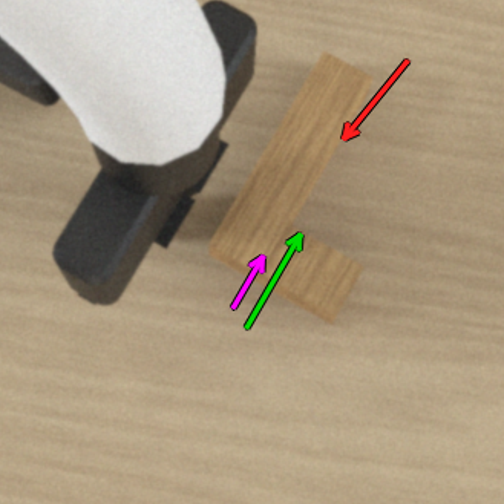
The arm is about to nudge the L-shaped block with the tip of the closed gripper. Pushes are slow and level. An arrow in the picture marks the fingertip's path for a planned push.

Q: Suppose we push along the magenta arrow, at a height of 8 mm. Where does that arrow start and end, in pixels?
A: From [233, 307] to [262, 257]

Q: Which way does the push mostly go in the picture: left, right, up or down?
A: up

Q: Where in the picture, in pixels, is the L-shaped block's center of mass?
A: [296, 195]

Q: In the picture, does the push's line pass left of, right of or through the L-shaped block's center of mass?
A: Through it

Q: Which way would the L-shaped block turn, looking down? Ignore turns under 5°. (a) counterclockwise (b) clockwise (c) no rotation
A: c
